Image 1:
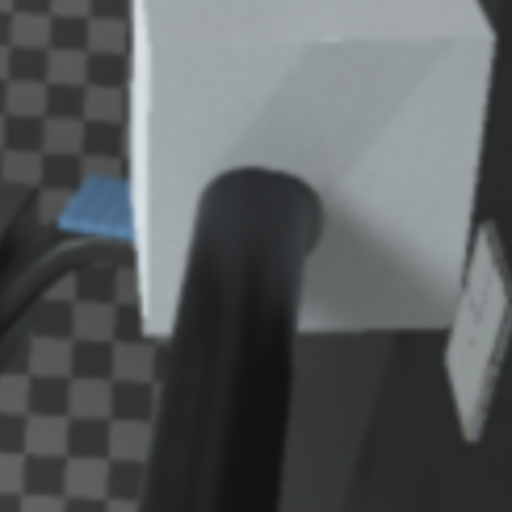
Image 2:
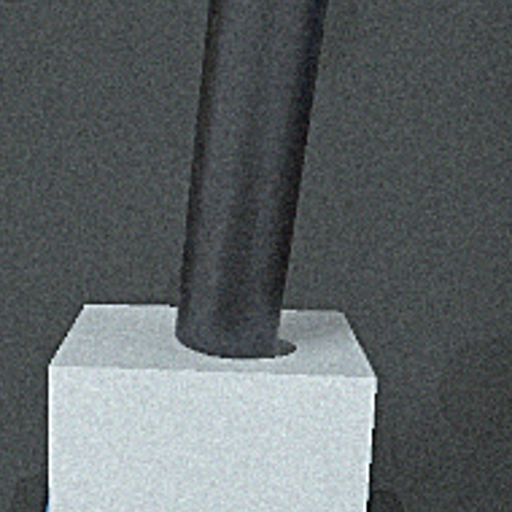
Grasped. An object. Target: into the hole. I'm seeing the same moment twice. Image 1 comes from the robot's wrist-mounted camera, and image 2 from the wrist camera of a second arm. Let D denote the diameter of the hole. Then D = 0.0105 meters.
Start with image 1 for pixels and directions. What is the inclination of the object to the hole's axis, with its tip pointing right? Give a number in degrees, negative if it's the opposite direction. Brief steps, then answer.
Tip at (253, 214)
30 mm back along its center line: (217, 445)
If it were straight, that would be at (296, 423)
The difference has a component of 82.0 px left
At about 13.93 px/mm, that's 82.0 / 13.93 = 5.9 mm
Its back end leans asin(5.9 / 30) = 11° that way, so its tip points right
Answer: 11

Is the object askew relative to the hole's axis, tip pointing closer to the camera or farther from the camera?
closer

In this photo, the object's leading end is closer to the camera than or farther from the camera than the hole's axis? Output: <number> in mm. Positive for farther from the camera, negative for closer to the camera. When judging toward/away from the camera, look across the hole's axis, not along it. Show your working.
Image 1: tip at (253, 214), hole at (264, 223)
Image 2: tip at (225, 337), hole at (241, 345)
Let g be the gap along the axis, d the offset away from image 1's camera, and s the offset to the right in image 1
s ≈ -0.8 mm
In image 1 it looks -1.0 mm out along the axis: 0.52 g + 0.86 d = -1.0
In image 2 it looks 0.8 mm out along the axis: 0.97 g + 0.06 d + 0.22 s = 0.8
Solving: g = 1.1 mm, d = -1.8 mm
Answer: -1.8

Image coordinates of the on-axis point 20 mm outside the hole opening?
(292, 353)

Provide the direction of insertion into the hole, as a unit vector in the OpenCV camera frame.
[-0.02, -0.58, 0.81]

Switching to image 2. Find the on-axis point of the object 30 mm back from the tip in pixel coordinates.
(267, 8)

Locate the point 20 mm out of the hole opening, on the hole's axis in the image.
(250, 132)

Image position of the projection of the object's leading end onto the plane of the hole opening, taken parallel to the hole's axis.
(225, 348)

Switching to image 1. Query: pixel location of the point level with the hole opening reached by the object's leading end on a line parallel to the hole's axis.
(251, 208)

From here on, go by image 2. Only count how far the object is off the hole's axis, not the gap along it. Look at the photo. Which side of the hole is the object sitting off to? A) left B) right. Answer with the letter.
A

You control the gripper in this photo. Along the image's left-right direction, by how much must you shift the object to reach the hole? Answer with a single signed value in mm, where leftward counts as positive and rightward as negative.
-1.5 mm

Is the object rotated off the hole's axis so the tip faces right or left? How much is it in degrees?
left, 5 degrees

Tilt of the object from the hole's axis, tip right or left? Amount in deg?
left, 5 degrees
